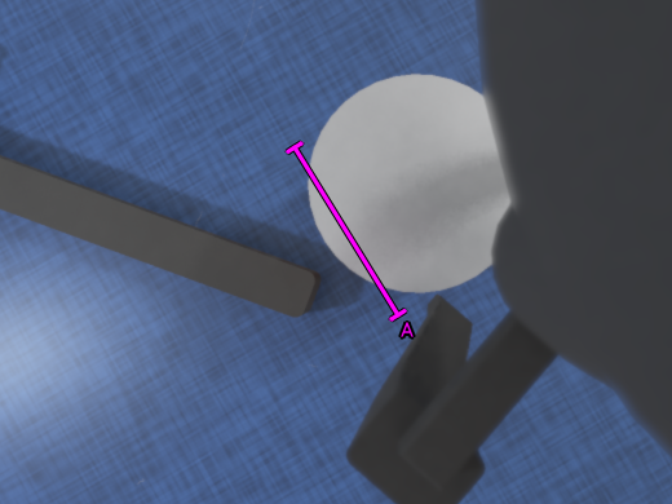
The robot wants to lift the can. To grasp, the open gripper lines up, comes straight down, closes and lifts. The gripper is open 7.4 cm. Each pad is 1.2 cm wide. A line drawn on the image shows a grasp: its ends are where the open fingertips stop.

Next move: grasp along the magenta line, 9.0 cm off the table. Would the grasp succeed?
No
